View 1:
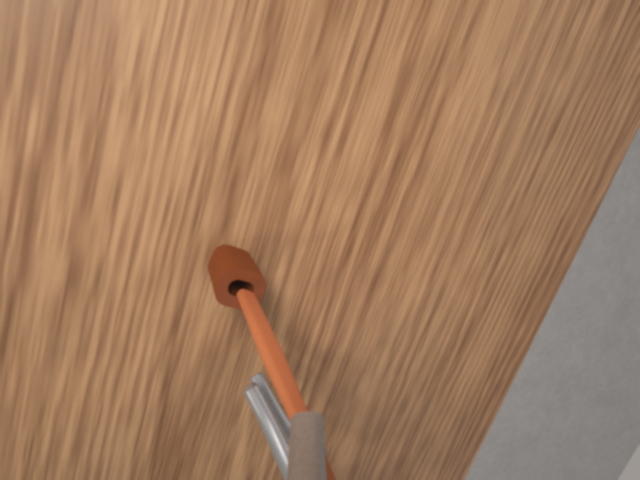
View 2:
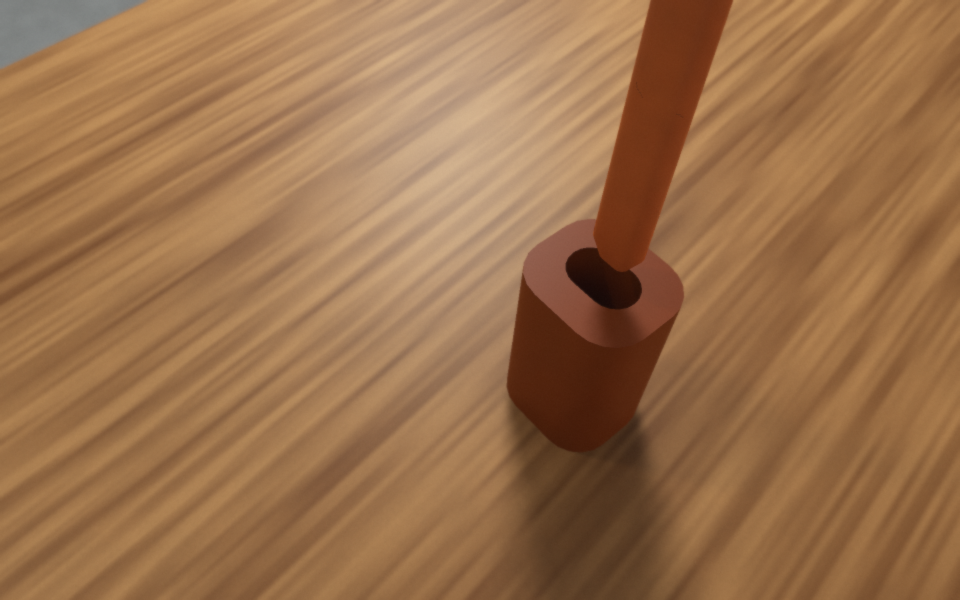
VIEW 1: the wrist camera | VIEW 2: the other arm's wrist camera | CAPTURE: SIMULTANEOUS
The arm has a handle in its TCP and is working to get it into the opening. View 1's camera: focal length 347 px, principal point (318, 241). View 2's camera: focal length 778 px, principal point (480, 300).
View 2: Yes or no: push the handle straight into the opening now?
Yes. It's lined up and straight, so push it straight in.
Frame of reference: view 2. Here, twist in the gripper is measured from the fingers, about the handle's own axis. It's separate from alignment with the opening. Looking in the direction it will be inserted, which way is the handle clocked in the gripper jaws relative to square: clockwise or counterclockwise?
Clockwise
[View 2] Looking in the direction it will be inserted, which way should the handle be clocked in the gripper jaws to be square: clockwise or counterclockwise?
Counterclockwise
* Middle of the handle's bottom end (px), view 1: (244, 292)
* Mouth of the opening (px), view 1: (241, 289)
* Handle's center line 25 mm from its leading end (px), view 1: (254, 315)
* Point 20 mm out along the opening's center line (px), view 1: (248, 306)
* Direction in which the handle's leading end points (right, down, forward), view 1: [-0.38, -0.31, 0.87]
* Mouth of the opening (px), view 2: (603, 277)
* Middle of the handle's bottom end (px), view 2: (614, 259)
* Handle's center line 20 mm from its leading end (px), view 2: (639, 174)
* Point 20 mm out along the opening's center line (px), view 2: (625, 197)
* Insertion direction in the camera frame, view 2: [-0.05, 0.59, 0.81]
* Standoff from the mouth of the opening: 5.1 mm
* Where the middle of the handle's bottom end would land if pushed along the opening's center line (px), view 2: (609, 277)
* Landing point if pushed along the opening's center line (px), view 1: (242, 288)
